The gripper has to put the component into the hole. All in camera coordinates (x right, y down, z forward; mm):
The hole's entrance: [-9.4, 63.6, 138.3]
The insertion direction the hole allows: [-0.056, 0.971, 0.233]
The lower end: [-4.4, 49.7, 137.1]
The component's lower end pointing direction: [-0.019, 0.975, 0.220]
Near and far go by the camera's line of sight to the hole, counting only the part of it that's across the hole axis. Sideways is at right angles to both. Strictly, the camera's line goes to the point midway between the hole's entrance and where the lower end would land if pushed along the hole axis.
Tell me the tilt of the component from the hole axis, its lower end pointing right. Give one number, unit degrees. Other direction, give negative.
2

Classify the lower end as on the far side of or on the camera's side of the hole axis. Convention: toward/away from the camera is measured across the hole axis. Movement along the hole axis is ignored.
Far side

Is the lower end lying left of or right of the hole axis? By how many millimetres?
4.2 mm right

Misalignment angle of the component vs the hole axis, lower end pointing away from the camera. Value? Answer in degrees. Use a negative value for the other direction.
-1
